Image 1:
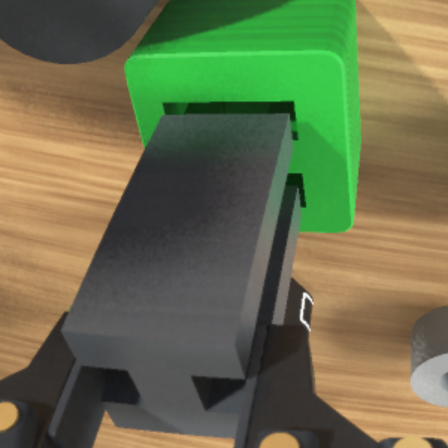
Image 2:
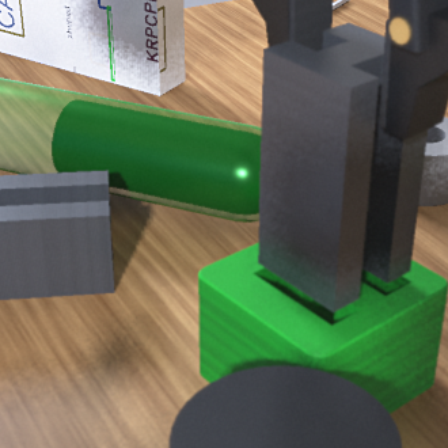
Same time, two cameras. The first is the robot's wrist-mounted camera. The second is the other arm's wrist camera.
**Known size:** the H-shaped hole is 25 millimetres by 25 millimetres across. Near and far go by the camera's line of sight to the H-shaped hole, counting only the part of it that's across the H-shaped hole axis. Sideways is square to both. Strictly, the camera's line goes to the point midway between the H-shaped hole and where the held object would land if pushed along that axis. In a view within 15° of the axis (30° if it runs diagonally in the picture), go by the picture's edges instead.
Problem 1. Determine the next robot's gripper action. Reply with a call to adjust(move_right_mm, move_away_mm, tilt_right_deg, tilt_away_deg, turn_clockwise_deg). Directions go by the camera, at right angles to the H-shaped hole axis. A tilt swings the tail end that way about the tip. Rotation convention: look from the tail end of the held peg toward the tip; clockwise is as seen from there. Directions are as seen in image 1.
adjust(-0.2, -0.4, 0, 0, 0)
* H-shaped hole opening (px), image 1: (236, 157)
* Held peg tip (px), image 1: (233, 167)
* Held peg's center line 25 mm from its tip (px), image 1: (203, 262)
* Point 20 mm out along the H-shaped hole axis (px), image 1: (213, 228)
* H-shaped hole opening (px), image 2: (332, 277)
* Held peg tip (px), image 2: (334, 267)
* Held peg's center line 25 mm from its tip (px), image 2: (341, 167)
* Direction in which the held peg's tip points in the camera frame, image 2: [-0.03, 0.84, 0.54]
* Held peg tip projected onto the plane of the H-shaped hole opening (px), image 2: (333, 276)
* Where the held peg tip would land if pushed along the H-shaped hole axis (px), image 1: (236, 158)
